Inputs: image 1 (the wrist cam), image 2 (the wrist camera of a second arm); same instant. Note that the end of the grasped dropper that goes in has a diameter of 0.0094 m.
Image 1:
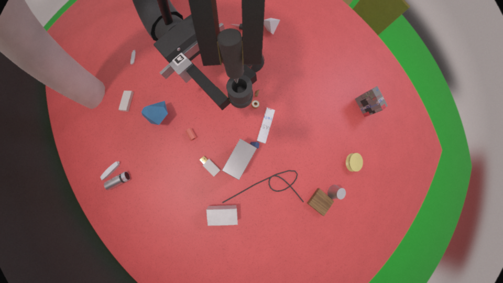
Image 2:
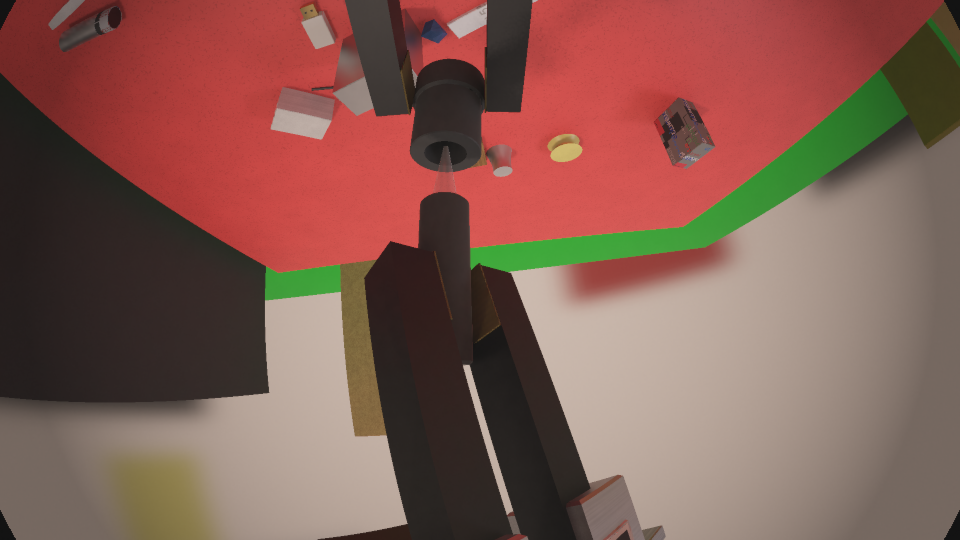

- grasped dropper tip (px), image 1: (236, 82)
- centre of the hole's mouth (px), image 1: (239, 85)
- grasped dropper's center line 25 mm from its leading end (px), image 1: (234, 71)
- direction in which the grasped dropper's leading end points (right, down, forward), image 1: [-0.01, 0.10, 0.99]
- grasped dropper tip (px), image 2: (445, 147)
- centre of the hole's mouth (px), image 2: (445, 153)
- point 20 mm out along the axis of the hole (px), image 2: (442, 198)
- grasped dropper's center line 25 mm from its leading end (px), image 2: (444, 204)
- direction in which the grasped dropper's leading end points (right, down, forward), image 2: [-0.03, -0.95, 0.31]
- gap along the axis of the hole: 0 mm
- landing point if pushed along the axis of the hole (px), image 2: (445, 146)
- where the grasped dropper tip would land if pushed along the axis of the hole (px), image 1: (236, 82)

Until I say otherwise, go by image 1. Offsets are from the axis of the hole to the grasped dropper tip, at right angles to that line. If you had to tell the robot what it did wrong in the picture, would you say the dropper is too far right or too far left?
I'd say it's too far left.

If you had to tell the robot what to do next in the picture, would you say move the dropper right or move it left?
I'd say move it right.

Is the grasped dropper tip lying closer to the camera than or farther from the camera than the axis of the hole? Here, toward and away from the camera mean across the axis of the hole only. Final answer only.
farther

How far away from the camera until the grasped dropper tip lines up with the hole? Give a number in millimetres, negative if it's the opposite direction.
-4

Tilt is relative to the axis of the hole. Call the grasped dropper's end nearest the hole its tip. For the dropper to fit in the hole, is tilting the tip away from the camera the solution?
Yes

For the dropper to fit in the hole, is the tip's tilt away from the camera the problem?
No
